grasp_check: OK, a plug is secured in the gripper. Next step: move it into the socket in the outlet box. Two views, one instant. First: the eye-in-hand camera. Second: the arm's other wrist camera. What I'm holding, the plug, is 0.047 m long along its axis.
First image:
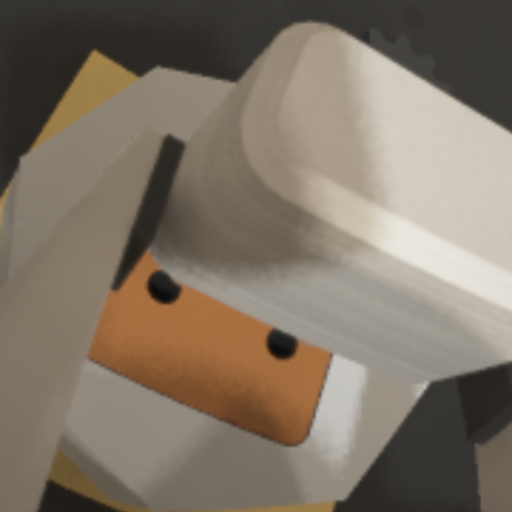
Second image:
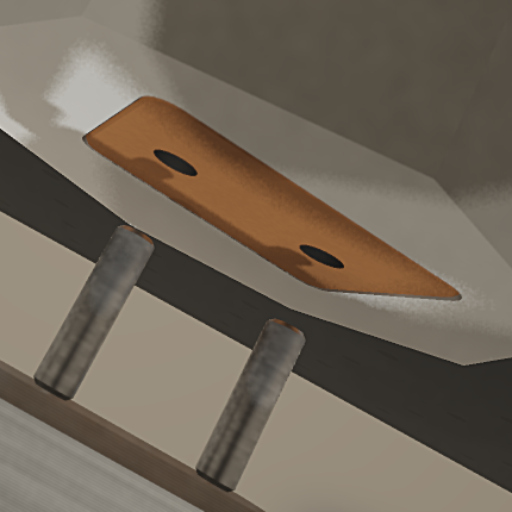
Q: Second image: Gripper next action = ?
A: It's lined up and straight, so slide it straight in.
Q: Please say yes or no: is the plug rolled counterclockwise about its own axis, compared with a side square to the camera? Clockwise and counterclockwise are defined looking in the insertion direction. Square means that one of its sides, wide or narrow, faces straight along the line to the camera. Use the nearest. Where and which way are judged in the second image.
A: No
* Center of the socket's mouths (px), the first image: (224, 316)
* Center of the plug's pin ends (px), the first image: (246, 302)
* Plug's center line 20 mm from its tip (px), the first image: (319, 266)
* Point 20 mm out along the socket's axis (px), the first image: (286, 285)
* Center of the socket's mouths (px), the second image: (249, 210)
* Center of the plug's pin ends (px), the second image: (214, 281)
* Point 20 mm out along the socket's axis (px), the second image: (160, 384)
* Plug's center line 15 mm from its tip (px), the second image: (145, 415)
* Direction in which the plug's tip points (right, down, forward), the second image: [0.48, -0.84, 0.23]
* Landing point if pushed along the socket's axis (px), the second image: (250, 211)
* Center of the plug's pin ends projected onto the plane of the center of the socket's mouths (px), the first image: (223, 314)
